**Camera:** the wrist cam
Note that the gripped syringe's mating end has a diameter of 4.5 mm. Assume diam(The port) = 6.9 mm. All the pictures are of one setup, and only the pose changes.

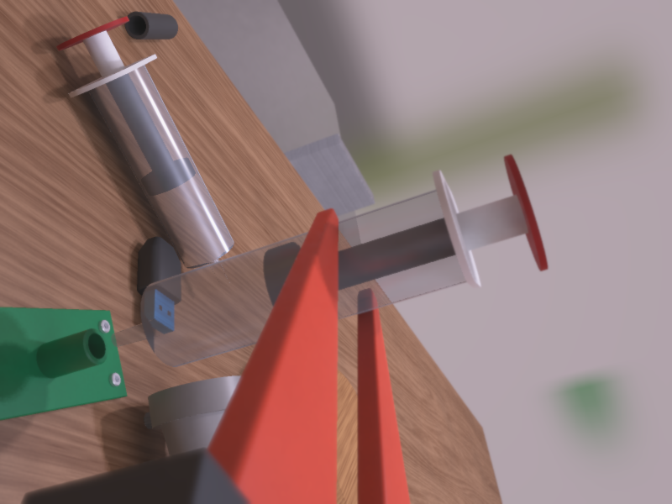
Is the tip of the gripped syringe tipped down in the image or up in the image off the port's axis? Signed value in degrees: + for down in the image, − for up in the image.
0

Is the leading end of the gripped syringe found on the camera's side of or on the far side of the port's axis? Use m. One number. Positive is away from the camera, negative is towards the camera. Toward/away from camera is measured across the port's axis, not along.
0.0000

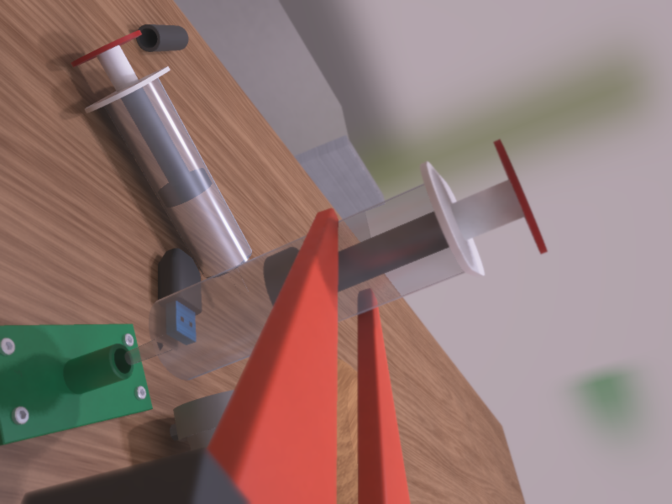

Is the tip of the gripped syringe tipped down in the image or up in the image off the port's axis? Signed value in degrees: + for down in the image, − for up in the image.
3

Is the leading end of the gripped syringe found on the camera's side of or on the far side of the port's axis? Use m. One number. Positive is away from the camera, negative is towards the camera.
0.0012

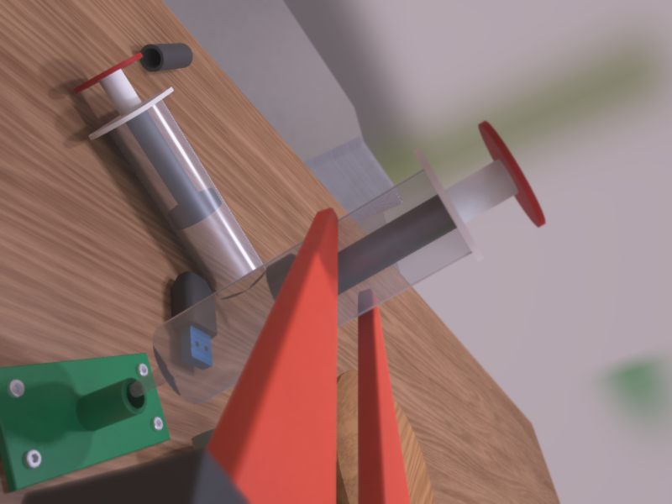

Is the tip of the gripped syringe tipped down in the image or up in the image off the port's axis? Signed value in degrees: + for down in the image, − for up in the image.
8

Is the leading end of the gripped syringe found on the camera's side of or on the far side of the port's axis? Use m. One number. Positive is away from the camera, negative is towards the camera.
-0.0006

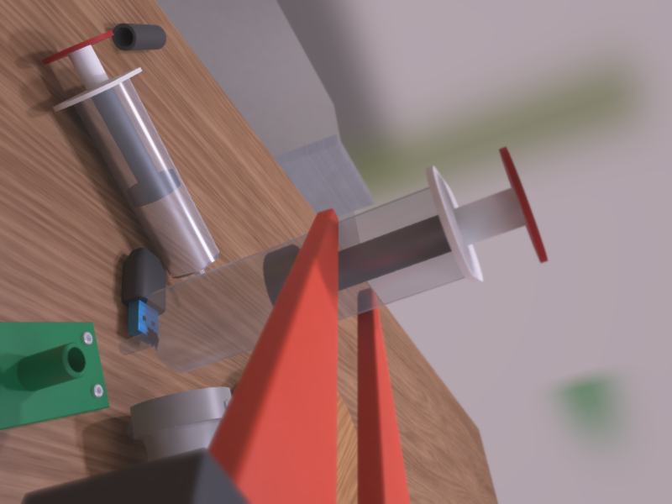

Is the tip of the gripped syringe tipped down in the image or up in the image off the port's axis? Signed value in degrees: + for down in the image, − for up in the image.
2

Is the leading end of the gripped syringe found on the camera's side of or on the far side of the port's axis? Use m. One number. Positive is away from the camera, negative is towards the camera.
0.0009

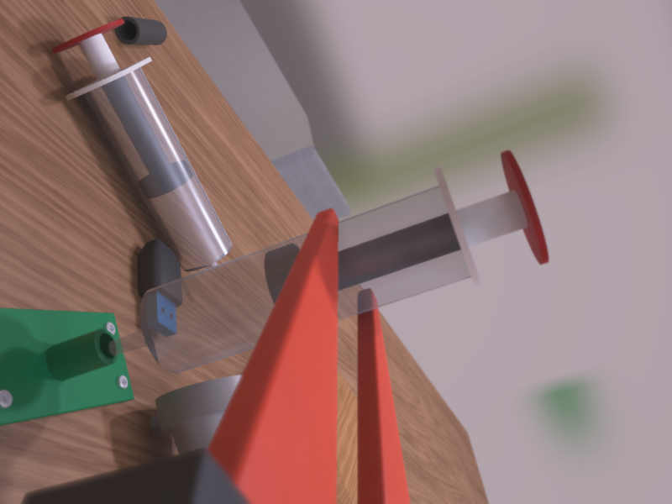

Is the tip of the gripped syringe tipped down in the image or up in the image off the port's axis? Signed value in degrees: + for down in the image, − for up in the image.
0

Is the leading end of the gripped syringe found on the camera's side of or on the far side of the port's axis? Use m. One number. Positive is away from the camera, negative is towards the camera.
-0.0014

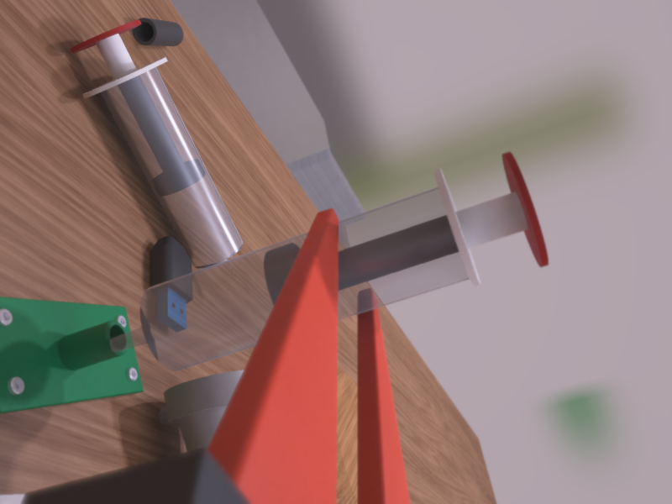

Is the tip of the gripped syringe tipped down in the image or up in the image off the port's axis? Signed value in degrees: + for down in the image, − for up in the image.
0

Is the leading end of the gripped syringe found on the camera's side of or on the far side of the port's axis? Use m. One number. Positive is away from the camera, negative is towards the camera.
-0.0046

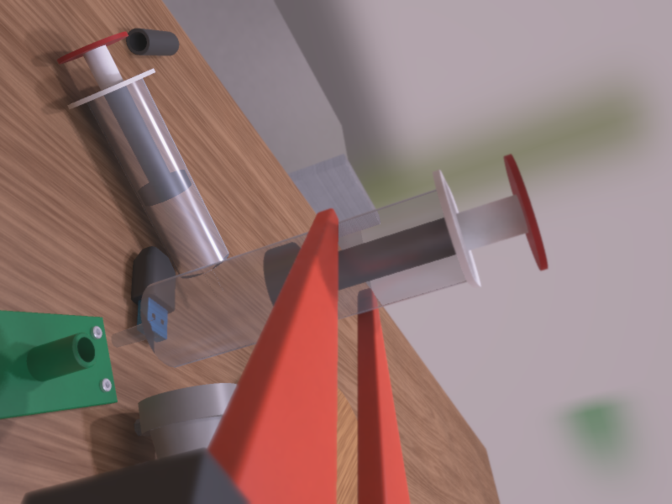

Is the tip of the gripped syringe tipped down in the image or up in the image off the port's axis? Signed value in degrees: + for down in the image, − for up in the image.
0

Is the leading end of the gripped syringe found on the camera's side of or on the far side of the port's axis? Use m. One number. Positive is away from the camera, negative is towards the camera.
-0.0016

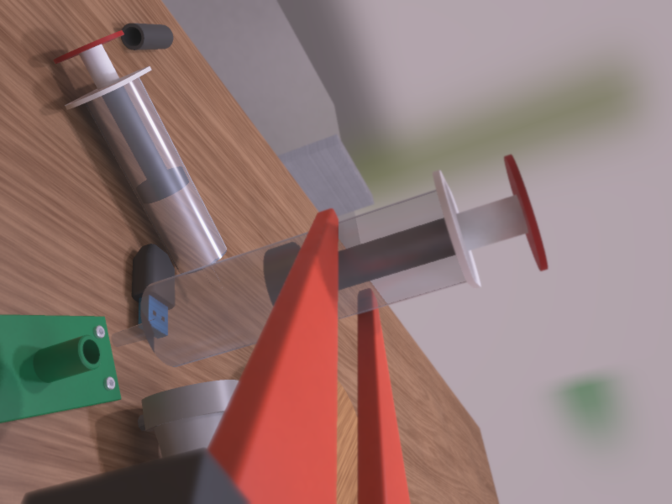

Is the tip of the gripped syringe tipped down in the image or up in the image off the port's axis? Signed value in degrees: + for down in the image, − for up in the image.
0

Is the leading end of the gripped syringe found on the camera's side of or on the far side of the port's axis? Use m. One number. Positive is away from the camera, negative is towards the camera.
-0.0054
